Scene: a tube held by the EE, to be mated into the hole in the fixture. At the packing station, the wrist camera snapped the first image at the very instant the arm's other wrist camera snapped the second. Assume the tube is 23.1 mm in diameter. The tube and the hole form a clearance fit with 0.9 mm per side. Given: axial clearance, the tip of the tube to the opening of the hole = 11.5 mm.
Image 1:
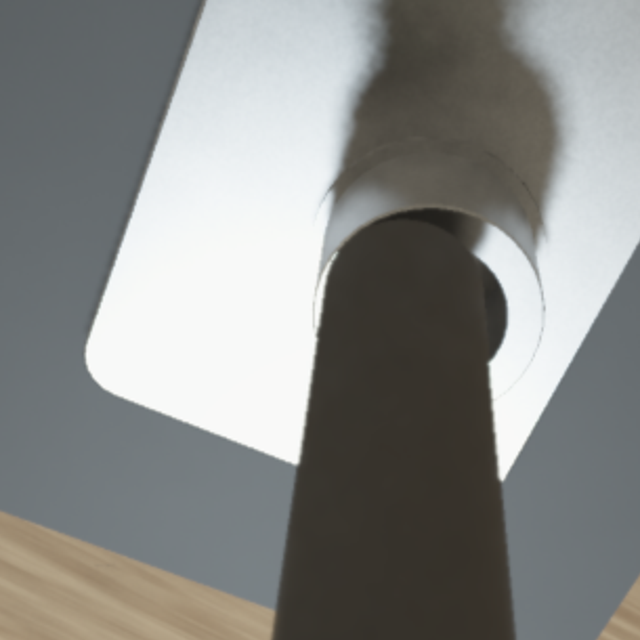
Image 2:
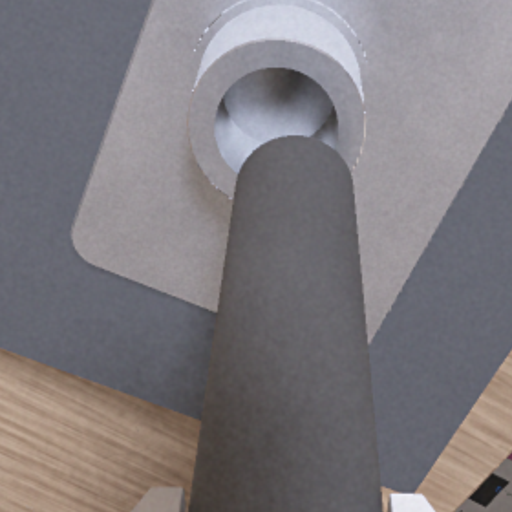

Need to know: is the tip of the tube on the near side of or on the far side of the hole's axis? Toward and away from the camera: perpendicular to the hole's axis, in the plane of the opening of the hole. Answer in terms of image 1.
Near side
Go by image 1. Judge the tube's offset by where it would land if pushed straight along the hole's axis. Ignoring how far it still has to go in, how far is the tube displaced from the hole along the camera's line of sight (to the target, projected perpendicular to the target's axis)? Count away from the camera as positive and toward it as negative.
-8.4 mm
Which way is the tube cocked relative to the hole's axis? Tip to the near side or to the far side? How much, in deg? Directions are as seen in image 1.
0°
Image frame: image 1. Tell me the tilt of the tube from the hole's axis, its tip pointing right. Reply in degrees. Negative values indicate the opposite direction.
0
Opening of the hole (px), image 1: (428, 318)
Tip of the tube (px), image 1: (403, 297)
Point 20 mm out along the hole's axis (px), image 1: (428, 377)
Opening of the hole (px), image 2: (276, 129)
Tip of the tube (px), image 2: (294, 192)
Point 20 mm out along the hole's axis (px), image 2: (273, 168)
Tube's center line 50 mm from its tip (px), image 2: (291, 323)
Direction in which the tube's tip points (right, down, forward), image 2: [0.03, -0.56, 0.83]
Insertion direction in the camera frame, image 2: [0.03, -0.56, 0.83]
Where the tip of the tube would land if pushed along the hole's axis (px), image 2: (295, 169)
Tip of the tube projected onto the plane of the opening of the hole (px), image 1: (403, 266)
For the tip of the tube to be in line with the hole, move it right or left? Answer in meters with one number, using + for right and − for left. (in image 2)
-0.0042
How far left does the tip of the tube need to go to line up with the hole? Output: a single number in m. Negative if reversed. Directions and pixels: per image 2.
0.0042
